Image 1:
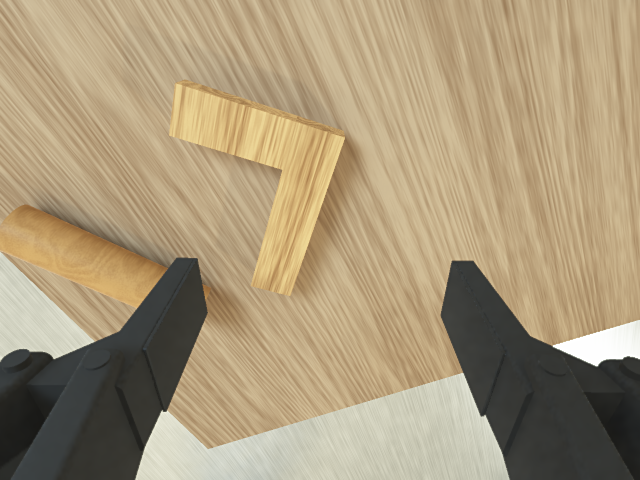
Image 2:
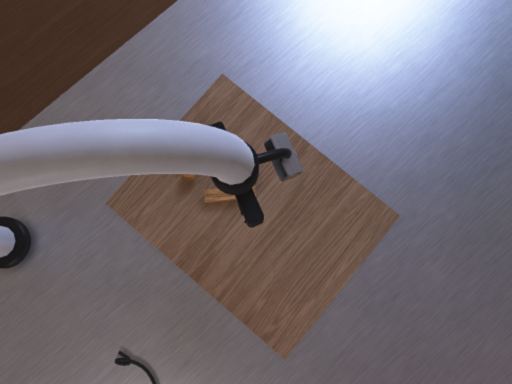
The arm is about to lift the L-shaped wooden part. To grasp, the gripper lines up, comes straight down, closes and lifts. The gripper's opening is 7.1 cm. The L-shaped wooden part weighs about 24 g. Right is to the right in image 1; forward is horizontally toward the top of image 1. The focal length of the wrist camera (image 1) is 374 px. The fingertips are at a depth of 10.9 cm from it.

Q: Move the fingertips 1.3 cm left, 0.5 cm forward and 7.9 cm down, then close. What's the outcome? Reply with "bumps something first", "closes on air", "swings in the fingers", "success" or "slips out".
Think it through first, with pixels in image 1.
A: Open fingertips: (222, 177) and (372, 178)
Their height above the table: 0.7 cm
Way in: clear.
The fingers overlap it by 0.5 cm from their tips.
Width at the pads: 3.6 cm
Once gripped, the pads press on it about 15° from head-on.
Weight: about 24 g
Center of mass: (274, 184), 1.3 cm horizontally from the middle of where it's gripped
The pads can hold that.
Answer: success

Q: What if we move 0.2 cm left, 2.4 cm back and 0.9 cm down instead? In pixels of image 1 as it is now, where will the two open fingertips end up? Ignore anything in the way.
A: (216, 326) and (422, 328)

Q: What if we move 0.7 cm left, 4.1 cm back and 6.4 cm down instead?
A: (239, 276) and (382, 277)
